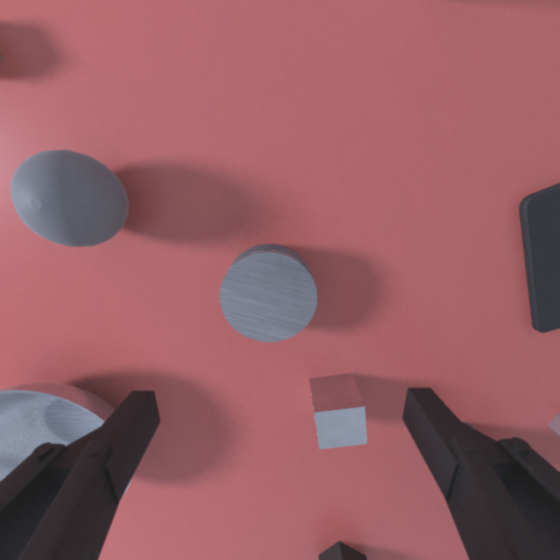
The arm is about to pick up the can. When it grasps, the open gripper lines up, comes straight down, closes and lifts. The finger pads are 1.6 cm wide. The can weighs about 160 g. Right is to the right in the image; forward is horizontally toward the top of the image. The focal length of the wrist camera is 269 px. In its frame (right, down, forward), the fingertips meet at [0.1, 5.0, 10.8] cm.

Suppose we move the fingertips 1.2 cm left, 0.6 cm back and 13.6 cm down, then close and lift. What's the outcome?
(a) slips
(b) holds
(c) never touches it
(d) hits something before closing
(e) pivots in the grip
b
